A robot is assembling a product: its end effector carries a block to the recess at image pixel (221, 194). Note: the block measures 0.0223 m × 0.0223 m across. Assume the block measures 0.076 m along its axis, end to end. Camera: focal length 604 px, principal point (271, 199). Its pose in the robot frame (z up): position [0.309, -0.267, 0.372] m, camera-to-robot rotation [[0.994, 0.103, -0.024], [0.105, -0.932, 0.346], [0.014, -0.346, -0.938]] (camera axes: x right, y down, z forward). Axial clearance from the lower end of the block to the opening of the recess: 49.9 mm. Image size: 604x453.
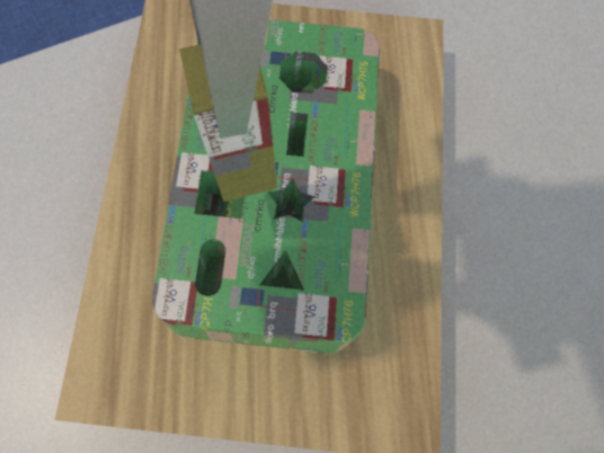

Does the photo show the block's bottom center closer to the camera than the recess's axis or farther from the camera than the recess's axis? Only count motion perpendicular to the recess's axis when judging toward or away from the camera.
Closer
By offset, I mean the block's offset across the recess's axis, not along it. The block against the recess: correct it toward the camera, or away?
away
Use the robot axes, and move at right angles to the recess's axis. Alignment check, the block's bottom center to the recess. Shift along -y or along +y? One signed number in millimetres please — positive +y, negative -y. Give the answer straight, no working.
+7.2
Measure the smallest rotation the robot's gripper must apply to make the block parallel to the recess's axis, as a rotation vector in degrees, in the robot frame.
[0, 3, 0]
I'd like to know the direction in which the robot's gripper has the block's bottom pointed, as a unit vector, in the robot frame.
[0.06, 0.00, -1.00]
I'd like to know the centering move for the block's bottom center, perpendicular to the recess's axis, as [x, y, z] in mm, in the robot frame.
[-14.2, 7.2, 0.0]
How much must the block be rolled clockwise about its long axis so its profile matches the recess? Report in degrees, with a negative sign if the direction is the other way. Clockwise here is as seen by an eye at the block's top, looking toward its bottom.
+20
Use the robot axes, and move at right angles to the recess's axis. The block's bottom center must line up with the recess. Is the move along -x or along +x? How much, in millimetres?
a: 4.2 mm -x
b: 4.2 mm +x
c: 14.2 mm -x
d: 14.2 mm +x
c
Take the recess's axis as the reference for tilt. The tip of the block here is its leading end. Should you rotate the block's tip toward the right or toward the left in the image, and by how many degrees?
Toward the left, 3°
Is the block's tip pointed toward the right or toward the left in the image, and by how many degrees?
Toward the right, 3°
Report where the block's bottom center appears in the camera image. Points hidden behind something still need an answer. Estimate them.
(245, 171)
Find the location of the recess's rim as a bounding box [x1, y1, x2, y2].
[194, 170, 247, 219]
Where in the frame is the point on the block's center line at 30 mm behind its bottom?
(237, 139)
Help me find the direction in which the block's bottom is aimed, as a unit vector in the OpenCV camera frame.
[0.05, 0.35, 0.94]
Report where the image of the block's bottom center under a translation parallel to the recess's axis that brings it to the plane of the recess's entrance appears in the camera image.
(247, 211)
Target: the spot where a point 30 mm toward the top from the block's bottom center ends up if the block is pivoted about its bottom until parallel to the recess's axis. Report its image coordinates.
(242, 139)
